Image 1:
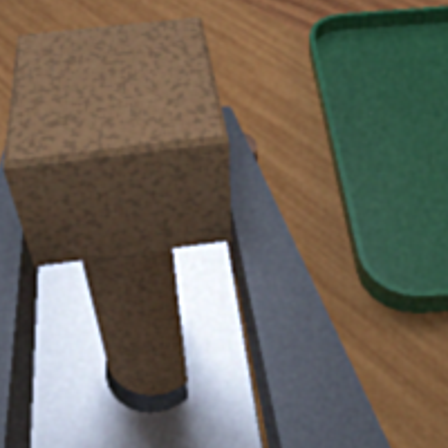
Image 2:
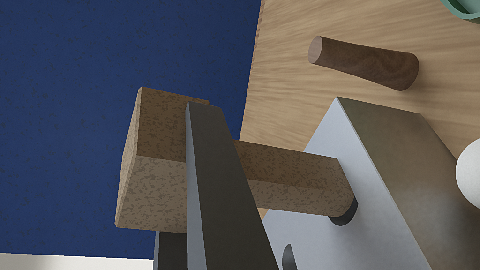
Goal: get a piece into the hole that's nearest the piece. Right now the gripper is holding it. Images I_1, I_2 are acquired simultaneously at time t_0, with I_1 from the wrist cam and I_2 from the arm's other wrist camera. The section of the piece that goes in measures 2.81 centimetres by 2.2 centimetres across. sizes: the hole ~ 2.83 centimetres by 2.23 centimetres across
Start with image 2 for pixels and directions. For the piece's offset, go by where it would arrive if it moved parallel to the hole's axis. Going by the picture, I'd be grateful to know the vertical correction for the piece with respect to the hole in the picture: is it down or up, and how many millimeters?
Down, 3.5 mm
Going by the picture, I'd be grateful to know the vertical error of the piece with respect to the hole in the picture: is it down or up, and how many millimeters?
Up, 3.5 mm
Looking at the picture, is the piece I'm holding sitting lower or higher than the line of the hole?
higher
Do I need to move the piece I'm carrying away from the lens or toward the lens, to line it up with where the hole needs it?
I need to move it toward the lens.
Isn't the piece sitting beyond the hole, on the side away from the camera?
Yes
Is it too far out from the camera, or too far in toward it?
Too far out from the camera, 2.9 mm.
